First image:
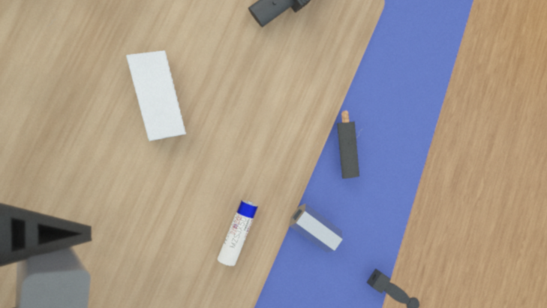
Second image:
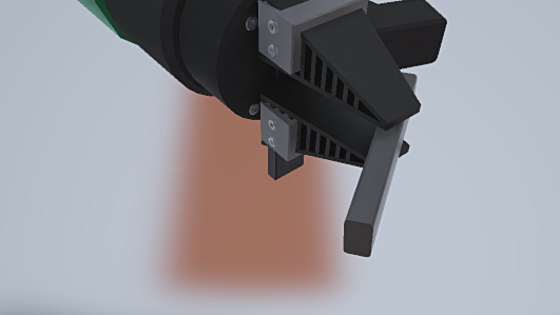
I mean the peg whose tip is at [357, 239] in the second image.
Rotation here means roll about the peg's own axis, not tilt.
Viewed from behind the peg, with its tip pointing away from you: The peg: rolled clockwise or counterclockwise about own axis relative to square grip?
Clockwise
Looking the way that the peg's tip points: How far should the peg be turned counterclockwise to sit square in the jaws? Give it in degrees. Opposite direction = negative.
+5
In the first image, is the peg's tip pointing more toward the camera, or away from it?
Away
